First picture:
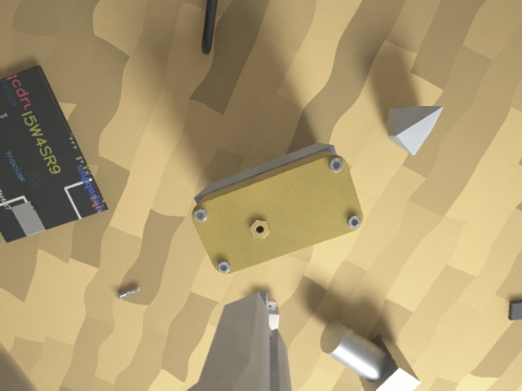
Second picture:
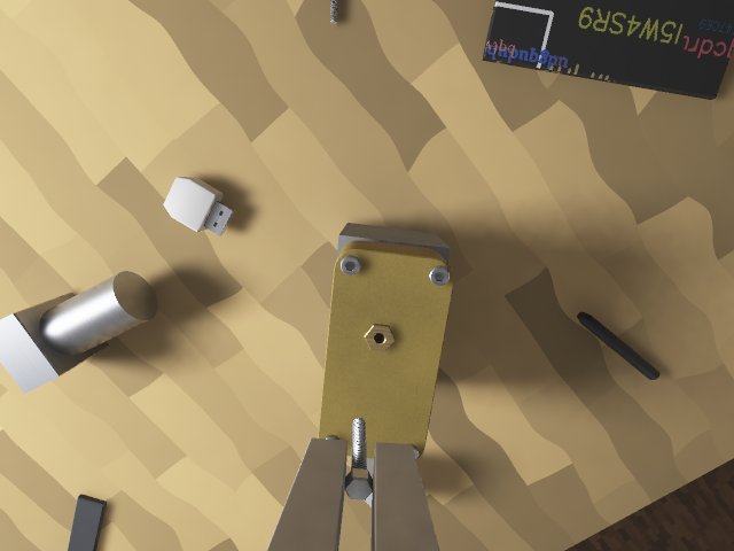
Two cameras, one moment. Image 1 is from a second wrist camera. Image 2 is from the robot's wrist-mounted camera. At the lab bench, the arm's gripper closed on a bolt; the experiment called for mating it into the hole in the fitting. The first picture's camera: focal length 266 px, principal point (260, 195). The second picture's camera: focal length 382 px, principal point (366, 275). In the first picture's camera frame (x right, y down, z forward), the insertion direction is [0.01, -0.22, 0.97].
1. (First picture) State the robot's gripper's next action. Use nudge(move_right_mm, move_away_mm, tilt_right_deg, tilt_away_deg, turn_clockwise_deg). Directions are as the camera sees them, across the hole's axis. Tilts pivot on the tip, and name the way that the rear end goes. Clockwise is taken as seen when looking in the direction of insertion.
nudge(-2.1, -4.4, 1, 2, 0)
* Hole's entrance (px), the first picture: (259, 229)
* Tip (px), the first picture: (263, 294)
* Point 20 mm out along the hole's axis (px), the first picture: (258, 246)
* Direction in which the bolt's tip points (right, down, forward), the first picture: [0.03, -0.18, 0.98]
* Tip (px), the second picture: (359, 423)
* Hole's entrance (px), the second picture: (379, 338)
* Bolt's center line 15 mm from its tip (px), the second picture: (358, 473)
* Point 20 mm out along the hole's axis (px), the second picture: (379, 366)
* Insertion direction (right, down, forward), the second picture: [0.03, -0.24, 0.97]
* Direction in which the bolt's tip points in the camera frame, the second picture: [-0.02, -0.24, 0.97]
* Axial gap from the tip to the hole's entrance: 47 mm
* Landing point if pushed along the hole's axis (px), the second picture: (365, 337)
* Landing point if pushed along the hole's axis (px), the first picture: (263, 238)
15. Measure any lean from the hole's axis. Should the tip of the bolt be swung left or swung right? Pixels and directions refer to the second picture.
It should be swung right.
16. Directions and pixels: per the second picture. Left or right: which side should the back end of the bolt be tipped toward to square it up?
Left
